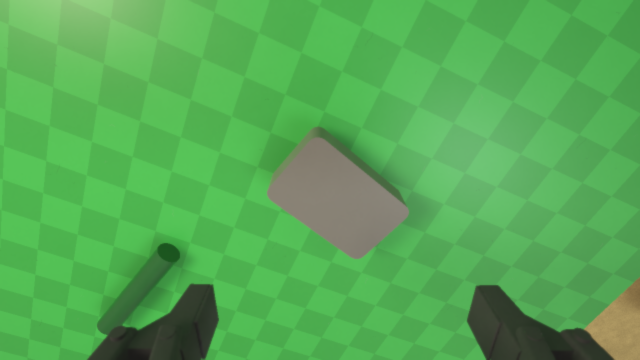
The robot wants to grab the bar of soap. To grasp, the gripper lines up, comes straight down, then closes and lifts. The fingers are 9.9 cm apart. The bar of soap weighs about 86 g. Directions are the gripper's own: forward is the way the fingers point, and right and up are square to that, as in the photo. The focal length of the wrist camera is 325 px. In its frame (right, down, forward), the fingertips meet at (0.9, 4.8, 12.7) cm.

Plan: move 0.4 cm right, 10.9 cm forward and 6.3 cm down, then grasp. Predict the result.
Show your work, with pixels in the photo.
Open fingertips: (272, 257) and (400, 258)
Their height above the table: 0.6 cm
Way in: clear.
Between the pads: nothing. They close 0.4 cm to the side of it.
Answer: The fingers miss it, and close on air.
